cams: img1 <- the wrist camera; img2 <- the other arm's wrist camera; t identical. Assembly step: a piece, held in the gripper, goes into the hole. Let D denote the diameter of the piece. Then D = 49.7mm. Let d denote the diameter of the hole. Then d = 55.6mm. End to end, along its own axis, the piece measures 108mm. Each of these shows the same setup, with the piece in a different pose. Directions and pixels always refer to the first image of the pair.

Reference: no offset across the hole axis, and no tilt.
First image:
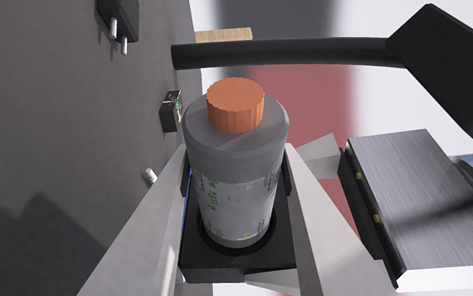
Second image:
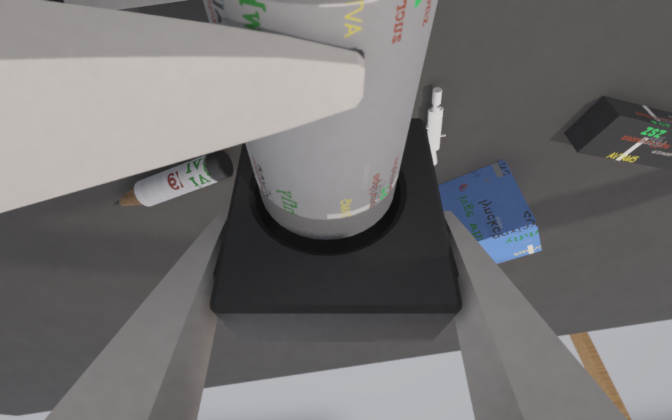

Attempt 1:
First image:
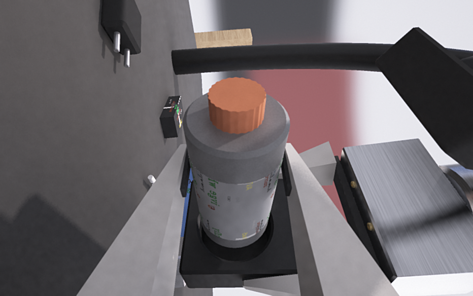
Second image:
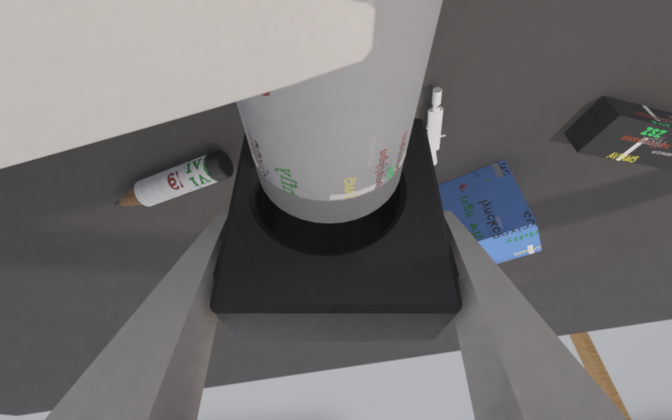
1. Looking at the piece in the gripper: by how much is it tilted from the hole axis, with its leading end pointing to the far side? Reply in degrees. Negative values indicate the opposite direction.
0
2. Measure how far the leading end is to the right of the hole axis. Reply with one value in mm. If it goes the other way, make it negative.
-0.5
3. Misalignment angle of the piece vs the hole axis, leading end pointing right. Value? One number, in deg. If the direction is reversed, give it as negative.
-1
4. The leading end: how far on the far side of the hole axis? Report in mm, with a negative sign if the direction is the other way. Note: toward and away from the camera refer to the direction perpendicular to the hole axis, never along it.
0.9
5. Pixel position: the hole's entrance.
[235, 222]
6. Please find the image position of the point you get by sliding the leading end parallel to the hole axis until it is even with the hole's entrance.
[234, 221]
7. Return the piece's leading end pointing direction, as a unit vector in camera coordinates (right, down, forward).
[-0.02, 0.68, 0.74]
